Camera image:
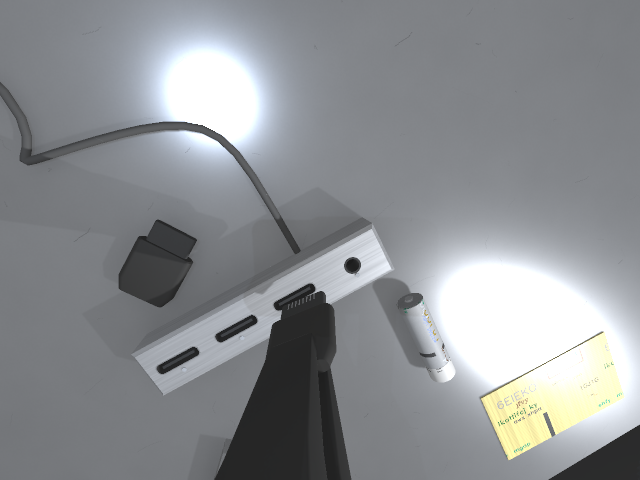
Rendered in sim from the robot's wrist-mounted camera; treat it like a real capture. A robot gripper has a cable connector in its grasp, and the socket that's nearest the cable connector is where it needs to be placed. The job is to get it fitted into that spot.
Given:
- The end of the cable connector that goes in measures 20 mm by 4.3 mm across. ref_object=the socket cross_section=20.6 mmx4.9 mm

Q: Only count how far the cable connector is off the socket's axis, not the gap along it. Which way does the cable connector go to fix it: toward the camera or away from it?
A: Away from the camera, 1.3 mm.
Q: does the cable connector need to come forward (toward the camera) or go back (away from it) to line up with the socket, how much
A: back, 1.3 mm
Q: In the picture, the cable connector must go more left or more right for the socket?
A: More left
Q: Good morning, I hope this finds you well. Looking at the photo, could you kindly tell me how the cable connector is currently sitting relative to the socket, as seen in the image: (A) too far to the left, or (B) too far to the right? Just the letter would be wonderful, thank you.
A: B
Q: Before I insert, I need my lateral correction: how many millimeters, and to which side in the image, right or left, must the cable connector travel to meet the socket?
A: 3.7 mm, left
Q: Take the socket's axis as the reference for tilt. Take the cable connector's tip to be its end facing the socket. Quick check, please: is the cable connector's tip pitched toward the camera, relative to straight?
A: Yes
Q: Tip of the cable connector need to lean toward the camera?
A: No
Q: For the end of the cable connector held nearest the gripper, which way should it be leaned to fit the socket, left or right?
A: right
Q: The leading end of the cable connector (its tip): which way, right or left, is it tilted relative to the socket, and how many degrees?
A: Right, 9°
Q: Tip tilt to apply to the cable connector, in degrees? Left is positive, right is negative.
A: +9°
